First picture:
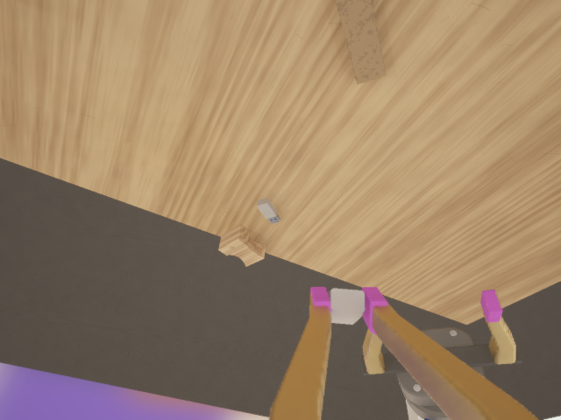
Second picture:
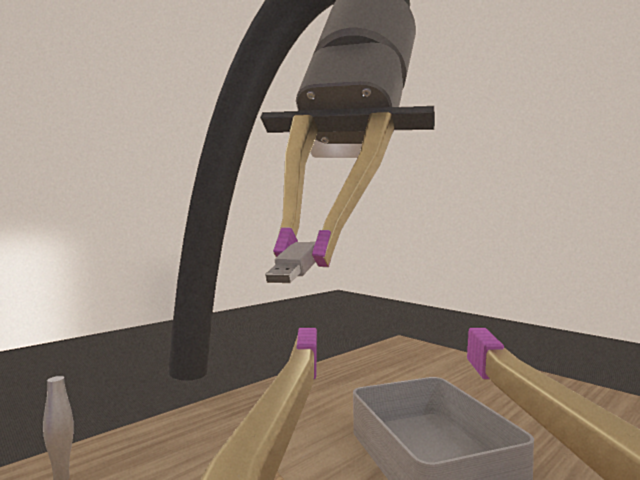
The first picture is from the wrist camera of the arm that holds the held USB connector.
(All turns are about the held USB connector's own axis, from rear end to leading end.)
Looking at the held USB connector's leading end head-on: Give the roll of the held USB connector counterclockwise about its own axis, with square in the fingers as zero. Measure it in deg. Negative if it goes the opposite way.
+5
